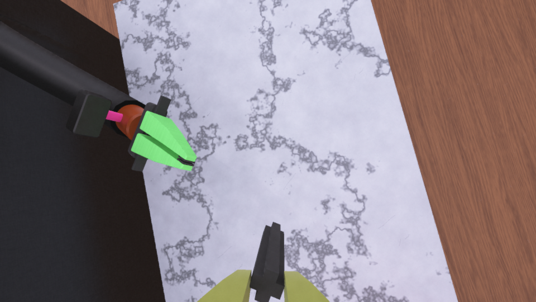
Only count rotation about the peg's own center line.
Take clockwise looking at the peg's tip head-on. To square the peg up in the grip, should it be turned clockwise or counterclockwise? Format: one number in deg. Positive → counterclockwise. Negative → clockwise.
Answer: -19
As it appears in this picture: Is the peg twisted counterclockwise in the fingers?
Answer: No
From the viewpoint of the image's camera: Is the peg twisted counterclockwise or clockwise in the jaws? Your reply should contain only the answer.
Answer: Clockwise
